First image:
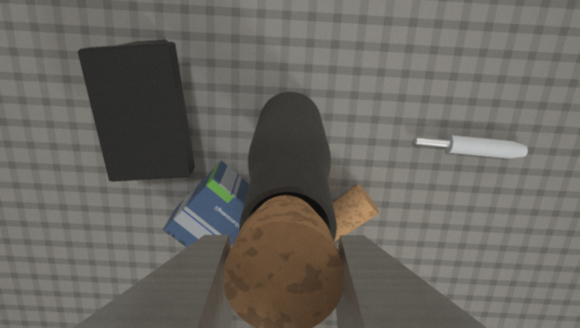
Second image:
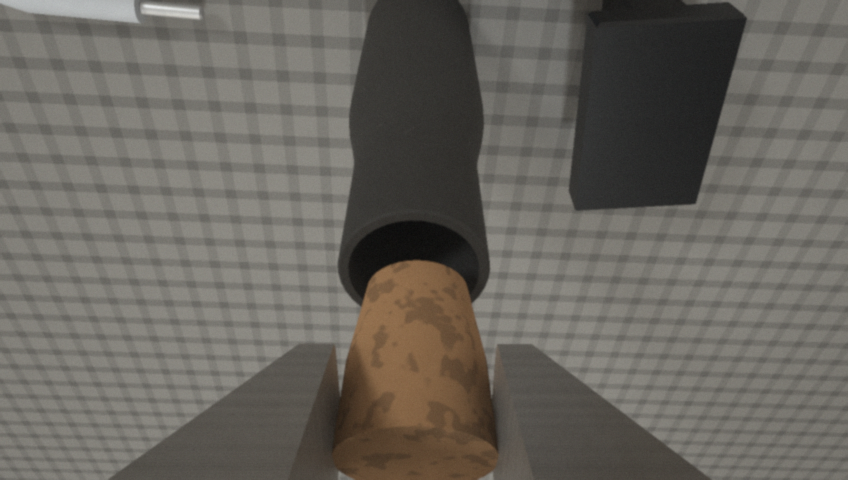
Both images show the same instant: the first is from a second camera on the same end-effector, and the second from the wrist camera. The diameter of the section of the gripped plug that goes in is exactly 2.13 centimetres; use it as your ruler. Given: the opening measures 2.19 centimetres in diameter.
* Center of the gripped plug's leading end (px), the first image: (285, 227)
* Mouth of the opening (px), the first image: (288, 230)
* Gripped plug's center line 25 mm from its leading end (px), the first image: (284, 271)
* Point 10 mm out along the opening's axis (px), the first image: (287, 251)
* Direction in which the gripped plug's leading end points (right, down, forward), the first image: [0.00, -0.19, 0.98]
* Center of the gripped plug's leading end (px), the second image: (417, 292)
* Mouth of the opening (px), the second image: (413, 272)
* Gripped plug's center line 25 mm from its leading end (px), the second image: (415, 438)
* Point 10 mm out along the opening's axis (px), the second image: (413, 316)
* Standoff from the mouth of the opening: 2 mm
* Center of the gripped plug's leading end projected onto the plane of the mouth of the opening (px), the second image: (417, 282)
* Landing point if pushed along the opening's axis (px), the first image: (285, 222)
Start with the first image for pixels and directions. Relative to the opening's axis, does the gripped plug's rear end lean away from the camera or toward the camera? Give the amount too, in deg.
Toward, 10°
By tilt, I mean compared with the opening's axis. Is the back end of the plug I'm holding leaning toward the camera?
Yes.
